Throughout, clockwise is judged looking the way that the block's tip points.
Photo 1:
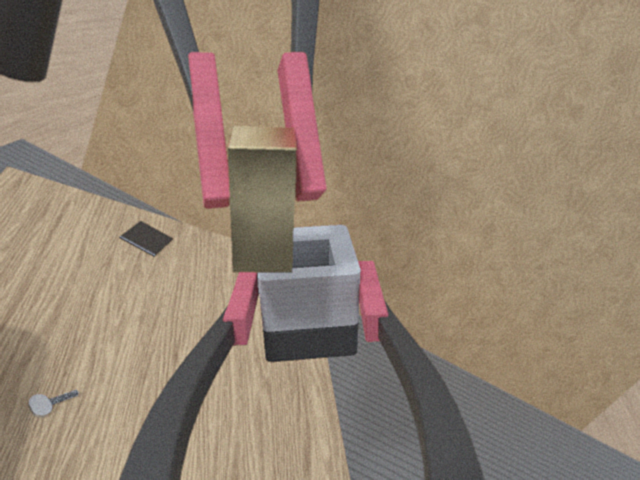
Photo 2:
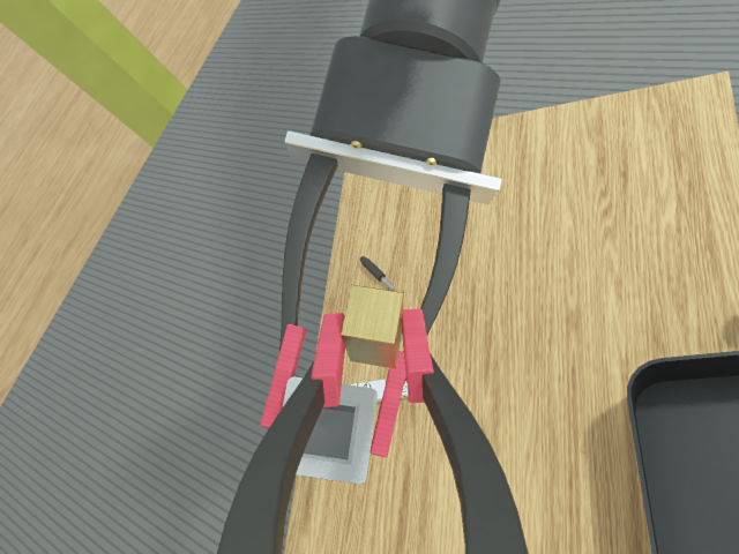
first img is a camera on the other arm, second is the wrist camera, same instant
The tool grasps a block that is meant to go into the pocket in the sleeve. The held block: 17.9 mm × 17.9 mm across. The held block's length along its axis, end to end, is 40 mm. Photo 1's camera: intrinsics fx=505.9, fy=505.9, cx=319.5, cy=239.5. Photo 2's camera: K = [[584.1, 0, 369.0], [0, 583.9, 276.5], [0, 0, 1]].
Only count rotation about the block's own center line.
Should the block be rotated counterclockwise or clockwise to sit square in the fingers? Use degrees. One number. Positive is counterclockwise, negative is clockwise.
13

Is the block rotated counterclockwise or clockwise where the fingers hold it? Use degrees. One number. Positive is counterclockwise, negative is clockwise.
-13
